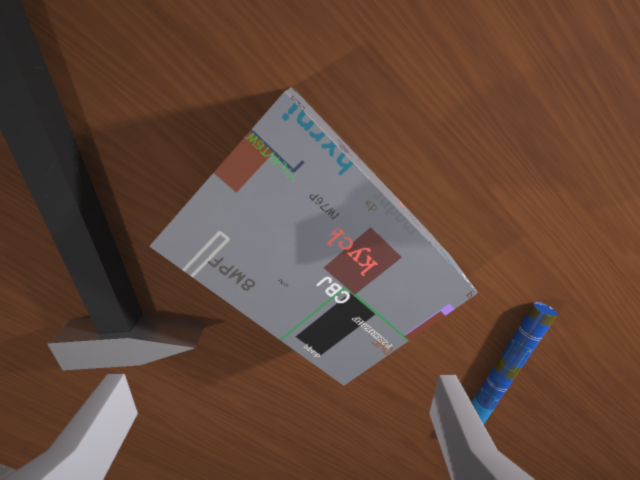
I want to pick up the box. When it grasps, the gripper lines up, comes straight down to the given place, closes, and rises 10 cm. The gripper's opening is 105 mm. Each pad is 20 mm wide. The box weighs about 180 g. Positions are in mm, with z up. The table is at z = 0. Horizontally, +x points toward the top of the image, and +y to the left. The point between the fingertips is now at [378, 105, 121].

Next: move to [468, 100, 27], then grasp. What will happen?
It slips out as the fingers close.
